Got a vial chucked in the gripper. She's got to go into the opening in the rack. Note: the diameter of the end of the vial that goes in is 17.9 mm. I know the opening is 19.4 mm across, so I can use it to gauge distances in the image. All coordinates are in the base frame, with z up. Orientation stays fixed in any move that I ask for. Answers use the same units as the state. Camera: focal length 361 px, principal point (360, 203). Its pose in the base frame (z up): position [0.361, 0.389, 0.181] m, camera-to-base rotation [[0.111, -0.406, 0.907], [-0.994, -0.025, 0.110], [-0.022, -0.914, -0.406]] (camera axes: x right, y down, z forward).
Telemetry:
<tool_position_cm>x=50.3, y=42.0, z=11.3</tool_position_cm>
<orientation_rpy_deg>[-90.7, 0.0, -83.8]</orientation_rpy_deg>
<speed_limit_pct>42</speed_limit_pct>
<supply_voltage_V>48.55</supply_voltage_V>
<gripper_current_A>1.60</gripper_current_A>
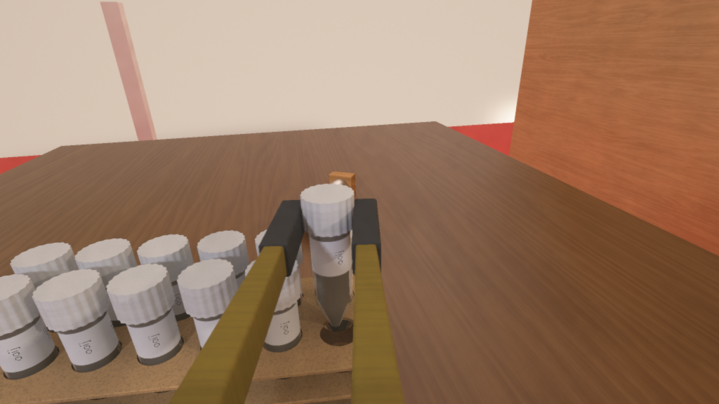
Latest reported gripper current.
1.60 A

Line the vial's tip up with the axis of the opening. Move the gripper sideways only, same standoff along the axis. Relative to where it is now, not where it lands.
x=-0.4, y=-0.3, z=0.0
